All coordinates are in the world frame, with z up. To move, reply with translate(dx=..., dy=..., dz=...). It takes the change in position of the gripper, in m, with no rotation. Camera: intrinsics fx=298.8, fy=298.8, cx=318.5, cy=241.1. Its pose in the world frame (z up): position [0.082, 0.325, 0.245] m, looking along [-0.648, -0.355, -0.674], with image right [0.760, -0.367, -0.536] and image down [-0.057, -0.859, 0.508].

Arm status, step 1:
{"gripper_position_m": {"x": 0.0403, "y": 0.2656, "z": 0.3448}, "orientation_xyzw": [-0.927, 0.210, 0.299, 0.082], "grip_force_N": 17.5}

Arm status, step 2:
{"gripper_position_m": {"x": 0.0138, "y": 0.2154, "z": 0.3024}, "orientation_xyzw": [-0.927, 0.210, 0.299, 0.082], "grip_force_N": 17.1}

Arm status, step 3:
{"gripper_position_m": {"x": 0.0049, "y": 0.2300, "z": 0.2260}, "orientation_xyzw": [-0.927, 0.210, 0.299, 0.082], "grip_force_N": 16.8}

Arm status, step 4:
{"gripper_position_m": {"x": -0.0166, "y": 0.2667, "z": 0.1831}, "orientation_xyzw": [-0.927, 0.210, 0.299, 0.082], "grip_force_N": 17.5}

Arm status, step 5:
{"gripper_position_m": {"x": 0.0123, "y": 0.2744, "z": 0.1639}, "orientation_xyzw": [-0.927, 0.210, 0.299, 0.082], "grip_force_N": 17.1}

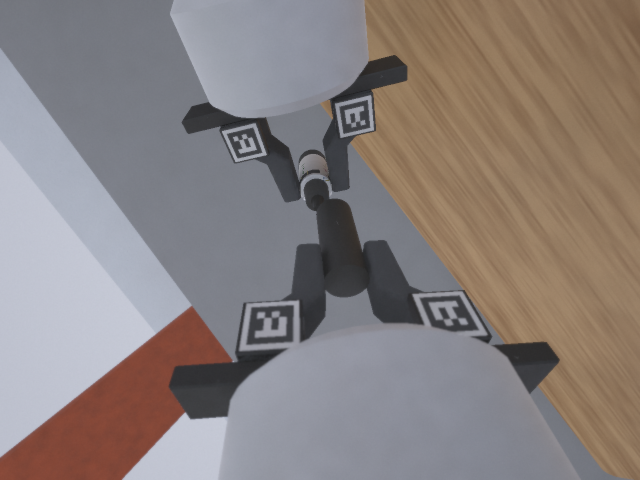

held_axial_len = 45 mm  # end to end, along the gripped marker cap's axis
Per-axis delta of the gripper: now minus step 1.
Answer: {"x": -0.0280, "y": 0.0088, "z": -0.1809}
